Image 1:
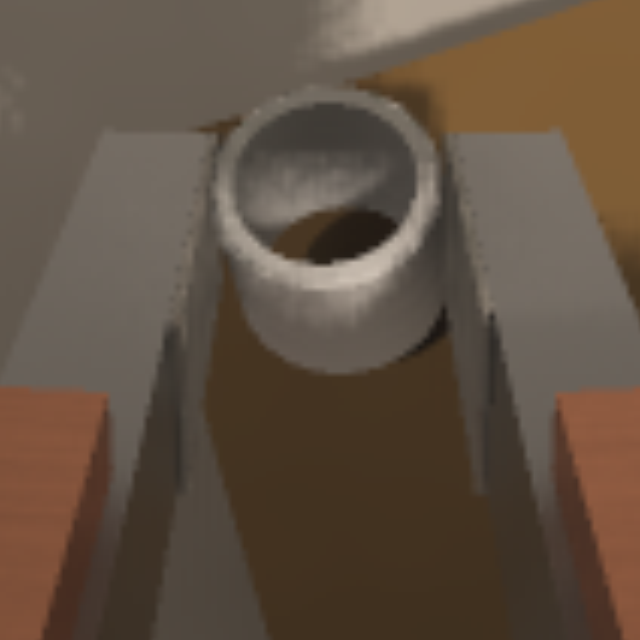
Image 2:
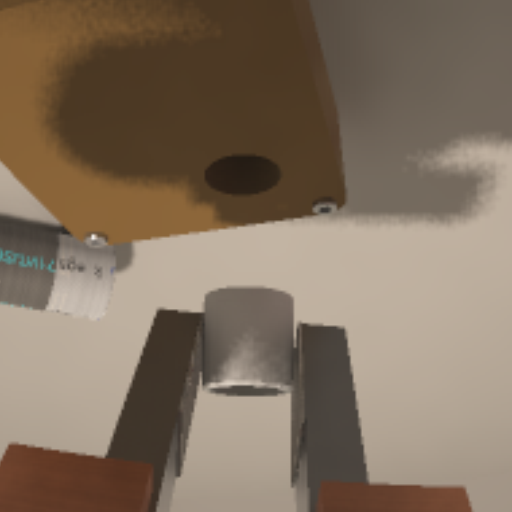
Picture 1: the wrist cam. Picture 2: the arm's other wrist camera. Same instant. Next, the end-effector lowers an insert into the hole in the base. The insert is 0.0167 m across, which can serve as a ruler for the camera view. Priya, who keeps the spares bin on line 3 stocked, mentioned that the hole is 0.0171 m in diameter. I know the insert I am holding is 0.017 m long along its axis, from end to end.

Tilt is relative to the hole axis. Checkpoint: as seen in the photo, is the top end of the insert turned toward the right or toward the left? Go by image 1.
right
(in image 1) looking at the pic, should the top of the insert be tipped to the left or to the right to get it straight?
left
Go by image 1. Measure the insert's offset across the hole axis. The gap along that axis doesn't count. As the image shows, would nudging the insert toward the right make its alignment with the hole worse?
No
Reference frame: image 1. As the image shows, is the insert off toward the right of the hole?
No
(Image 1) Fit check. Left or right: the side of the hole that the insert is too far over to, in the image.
Left
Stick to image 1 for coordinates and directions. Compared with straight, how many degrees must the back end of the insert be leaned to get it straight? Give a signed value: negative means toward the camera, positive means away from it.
-6°
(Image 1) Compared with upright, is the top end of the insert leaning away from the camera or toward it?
away
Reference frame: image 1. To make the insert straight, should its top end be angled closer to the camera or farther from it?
It should be angled closer to the camera.
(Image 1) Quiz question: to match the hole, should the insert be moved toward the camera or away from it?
Away from it
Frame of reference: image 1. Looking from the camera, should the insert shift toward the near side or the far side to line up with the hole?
Far side
